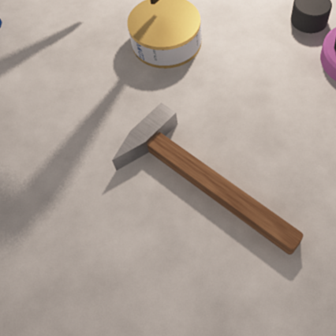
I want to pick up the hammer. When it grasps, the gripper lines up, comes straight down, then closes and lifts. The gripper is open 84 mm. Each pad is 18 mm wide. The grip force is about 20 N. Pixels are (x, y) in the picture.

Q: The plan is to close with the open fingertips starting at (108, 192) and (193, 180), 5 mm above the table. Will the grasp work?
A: No
